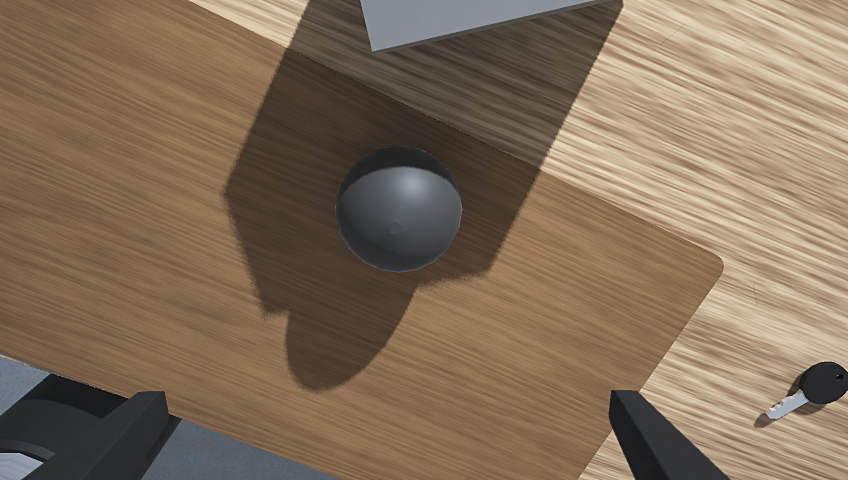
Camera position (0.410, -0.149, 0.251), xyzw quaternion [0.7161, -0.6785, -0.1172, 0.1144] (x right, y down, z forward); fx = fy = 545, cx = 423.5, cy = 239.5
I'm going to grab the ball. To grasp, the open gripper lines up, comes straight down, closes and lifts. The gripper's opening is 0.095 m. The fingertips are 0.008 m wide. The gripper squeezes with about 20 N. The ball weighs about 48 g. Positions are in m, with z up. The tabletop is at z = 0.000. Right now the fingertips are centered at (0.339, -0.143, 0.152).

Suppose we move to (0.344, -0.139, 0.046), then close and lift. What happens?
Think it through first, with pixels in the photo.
Open fingertips: (278, 229) and (518, 228)
Their height above the table: 0.046 m
Way in: clear.
The fingers overlap it by 0.008 m from their tips.
They meet a corner or a slope.
That's too steep for friction to hold.
Answer: It slips out of the fingers as they lift.

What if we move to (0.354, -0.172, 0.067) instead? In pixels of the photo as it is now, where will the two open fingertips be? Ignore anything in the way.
(353, 226) and (622, 224)

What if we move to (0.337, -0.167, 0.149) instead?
(280, 404) and (710, 403)

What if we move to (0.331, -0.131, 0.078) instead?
(232, 290) and (504, 289)

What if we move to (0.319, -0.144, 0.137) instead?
(204, 433) and (582, 432)

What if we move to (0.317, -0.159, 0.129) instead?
(271, 424) and (627, 423)
